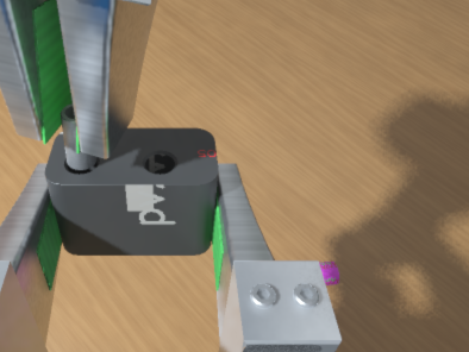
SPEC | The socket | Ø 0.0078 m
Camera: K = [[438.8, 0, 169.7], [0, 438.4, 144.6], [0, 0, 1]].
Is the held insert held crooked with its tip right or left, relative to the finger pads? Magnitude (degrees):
Hard to tell from this view: somewhere between 18 degrees left and 11 degrees right. I'd look again from closer, or from another side.
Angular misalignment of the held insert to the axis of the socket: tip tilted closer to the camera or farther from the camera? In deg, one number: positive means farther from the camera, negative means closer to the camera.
2
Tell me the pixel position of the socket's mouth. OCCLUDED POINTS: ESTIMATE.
(81, 162)
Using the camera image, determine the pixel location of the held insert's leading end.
(81, 159)
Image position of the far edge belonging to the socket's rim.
(80, 152)
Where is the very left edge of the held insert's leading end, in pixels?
(66, 161)
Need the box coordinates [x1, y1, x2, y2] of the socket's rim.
[66, 152, 97, 172]
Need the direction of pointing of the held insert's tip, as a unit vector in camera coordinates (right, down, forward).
[-0.05, 0.75, 0.66]
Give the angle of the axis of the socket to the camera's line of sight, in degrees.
48
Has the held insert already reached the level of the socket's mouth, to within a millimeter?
yes
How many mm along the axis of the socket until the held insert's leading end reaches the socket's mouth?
0.9 mm
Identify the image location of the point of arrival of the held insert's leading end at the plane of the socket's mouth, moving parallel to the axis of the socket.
(82, 162)
